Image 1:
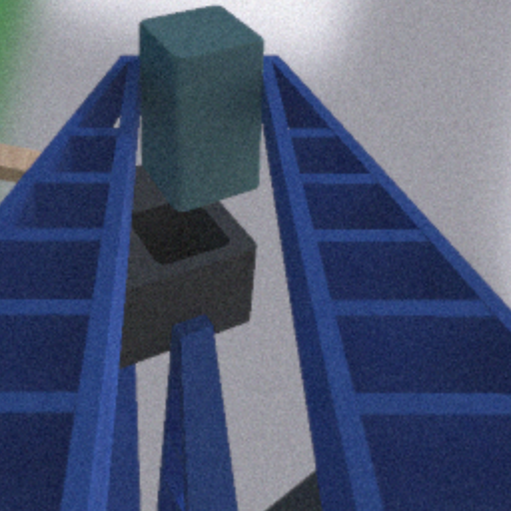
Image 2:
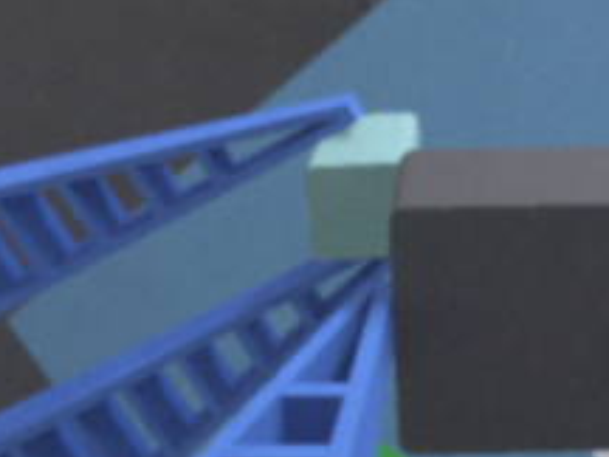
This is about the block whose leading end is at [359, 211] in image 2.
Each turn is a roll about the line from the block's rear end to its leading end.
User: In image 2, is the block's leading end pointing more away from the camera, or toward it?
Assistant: Toward

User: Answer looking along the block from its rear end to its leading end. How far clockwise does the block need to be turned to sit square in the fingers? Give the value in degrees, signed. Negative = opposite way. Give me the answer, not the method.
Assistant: +26

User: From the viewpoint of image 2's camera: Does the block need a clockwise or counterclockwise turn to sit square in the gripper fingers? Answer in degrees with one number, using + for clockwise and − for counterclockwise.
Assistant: -26
